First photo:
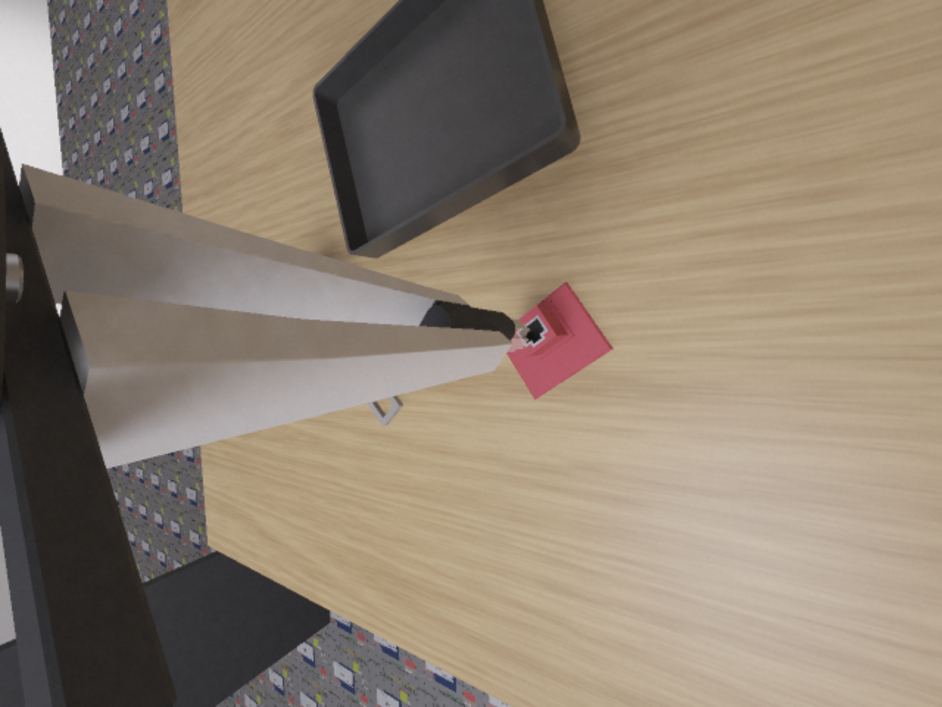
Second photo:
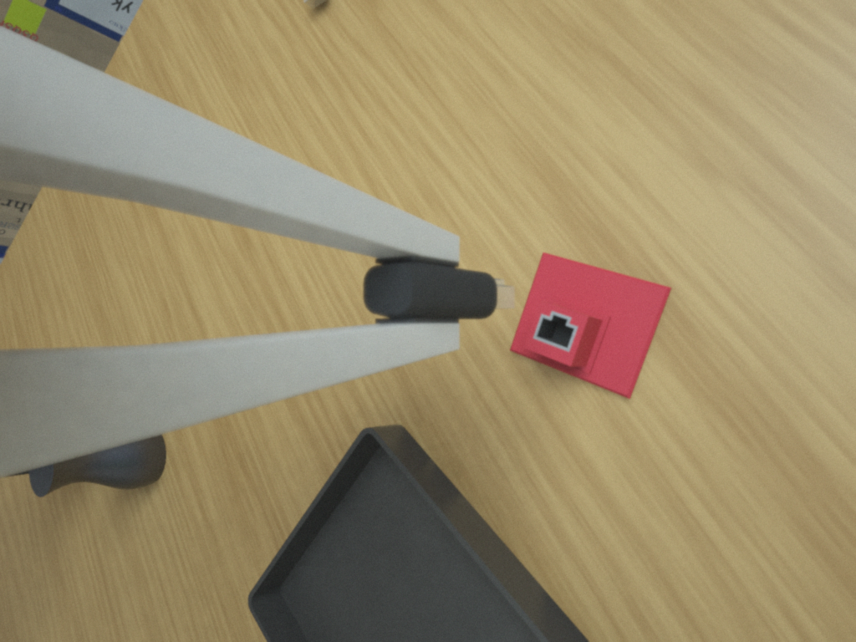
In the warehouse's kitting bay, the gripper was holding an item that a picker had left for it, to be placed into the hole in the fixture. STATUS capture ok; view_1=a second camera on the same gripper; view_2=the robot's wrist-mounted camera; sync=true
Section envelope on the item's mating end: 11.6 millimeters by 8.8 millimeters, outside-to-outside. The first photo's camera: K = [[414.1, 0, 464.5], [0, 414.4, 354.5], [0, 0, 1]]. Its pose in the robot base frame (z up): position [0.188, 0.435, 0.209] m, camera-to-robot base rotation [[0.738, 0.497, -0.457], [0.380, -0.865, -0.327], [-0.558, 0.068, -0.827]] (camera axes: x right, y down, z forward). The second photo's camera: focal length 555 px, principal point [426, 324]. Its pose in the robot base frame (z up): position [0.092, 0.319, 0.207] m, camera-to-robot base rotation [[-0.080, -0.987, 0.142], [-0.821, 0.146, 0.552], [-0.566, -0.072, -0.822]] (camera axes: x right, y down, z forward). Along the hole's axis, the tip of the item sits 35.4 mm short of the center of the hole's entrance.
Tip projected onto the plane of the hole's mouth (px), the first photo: [549, 333]
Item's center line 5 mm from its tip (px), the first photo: [510, 335]
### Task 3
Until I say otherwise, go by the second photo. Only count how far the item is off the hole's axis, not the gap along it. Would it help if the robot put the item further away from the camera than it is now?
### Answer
No
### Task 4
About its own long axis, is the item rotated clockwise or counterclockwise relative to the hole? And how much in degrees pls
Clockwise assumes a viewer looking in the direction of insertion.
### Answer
18.5° counterclockwise
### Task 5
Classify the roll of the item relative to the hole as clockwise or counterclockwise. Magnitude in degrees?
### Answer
18.5° counterclockwise
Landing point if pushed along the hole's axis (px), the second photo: [543, 309]
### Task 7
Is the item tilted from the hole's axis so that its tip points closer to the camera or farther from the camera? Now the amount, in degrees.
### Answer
0.8° closer
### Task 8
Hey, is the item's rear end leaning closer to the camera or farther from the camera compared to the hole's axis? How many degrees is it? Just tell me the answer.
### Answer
0.8° farther
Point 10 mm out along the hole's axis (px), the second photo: [544, 330]
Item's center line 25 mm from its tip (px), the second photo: [452, 294]
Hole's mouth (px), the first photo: [531, 331]
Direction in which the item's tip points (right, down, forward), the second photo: [0.59, 0.00, 0.81]
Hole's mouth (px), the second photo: [555, 332]
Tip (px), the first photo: [516, 336]
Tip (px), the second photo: [497, 298]
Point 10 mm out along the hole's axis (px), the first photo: [522, 331]
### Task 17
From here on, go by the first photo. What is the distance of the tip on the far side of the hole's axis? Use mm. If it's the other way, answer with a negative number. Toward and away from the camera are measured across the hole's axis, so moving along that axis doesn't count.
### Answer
-9.4
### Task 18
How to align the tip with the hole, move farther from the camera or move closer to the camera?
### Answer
Farther
